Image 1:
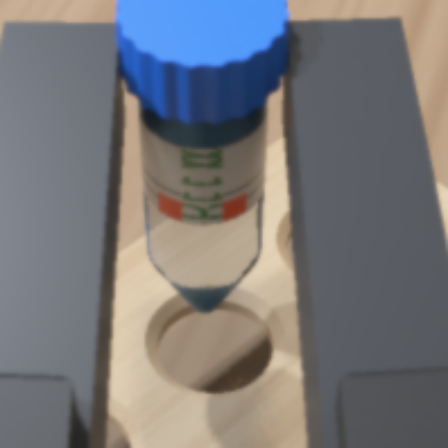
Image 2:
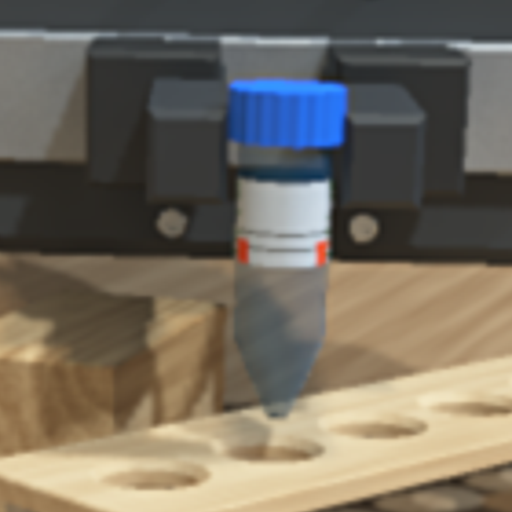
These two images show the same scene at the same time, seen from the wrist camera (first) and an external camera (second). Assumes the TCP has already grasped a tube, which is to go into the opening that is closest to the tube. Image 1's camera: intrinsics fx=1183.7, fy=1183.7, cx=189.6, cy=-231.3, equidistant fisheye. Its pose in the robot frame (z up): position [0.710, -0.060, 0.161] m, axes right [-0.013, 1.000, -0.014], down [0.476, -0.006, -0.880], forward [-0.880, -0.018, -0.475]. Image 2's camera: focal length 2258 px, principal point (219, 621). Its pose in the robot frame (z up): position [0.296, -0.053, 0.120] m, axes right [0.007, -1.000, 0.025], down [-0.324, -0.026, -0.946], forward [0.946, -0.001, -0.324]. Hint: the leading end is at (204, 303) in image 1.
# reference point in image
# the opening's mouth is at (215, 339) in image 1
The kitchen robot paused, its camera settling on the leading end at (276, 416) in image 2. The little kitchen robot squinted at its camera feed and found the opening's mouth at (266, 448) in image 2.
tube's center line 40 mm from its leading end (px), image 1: (202, 68)
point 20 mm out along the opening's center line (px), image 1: (215, 242)
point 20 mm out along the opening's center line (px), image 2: (271, 316)
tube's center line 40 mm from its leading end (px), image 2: (285, 143)
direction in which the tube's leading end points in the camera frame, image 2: [-0.02, 0.95, 0.32]
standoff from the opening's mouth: 0.005 m
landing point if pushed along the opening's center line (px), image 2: (275, 451)
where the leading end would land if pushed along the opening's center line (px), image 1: (205, 327)
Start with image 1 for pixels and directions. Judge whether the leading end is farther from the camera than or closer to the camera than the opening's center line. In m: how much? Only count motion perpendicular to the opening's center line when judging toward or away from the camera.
farther, 0.002 m
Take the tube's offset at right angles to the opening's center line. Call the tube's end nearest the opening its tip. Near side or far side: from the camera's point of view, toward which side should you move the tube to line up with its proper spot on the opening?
Near side
